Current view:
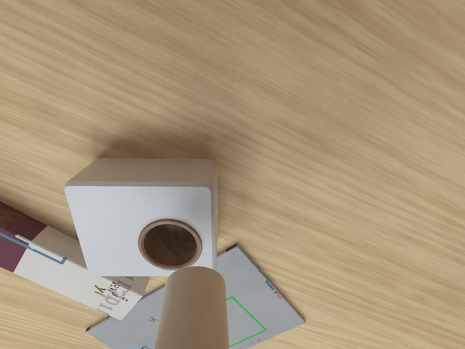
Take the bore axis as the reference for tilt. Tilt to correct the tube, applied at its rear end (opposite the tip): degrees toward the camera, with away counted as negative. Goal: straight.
5.1°
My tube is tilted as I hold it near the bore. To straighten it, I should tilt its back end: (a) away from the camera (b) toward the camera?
b
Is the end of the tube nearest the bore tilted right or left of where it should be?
left
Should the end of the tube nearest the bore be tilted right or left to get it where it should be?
right
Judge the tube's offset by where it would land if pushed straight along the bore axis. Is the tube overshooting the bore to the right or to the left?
right
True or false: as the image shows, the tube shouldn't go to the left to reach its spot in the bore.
False
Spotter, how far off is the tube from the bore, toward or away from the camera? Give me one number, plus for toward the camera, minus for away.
+7 mm
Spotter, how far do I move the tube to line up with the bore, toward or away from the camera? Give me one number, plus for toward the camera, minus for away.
-7 mm
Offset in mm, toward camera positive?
7 mm
